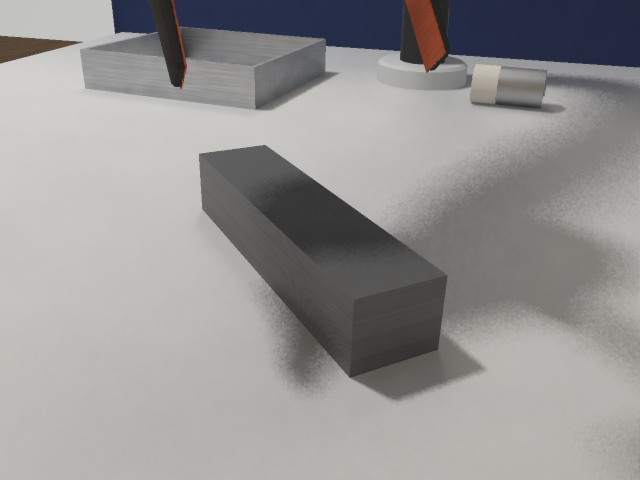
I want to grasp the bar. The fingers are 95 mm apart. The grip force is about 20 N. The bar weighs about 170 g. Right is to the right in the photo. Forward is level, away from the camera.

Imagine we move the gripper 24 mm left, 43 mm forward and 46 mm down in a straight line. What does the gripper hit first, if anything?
Nothing
